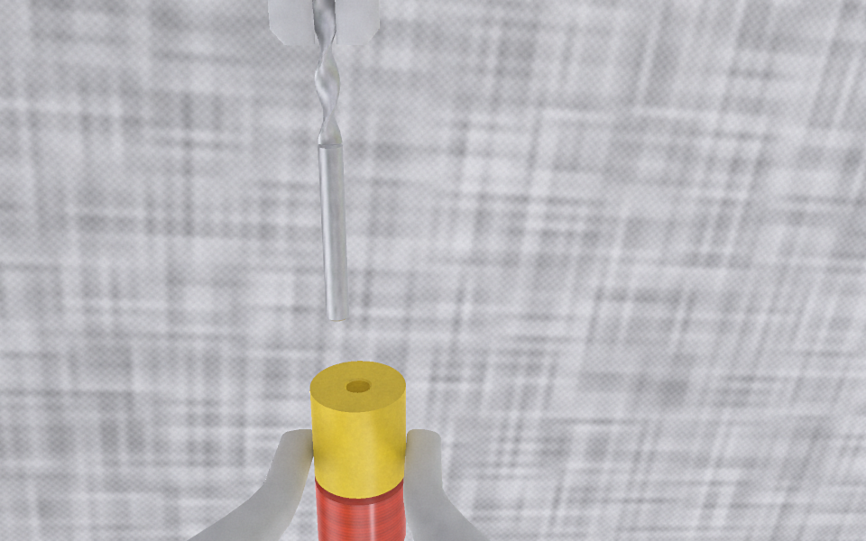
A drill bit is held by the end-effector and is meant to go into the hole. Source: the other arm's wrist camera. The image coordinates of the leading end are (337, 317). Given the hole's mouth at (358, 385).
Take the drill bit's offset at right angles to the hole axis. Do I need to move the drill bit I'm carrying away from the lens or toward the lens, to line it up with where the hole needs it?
I need to move it toward the lens.
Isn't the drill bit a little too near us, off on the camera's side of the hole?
No
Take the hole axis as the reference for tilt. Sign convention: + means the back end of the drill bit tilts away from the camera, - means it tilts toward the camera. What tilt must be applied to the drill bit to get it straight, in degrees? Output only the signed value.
-2
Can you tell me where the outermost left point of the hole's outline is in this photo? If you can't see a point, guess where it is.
(346, 385)
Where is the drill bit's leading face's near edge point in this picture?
(337, 322)
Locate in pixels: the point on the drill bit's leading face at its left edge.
(326, 317)
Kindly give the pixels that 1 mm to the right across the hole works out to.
6.5
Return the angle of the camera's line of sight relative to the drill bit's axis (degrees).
65
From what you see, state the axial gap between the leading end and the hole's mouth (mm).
11.4
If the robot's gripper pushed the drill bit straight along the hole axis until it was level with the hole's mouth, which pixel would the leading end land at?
(340, 381)
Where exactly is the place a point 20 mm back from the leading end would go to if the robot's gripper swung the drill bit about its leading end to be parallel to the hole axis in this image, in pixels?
(332, 192)
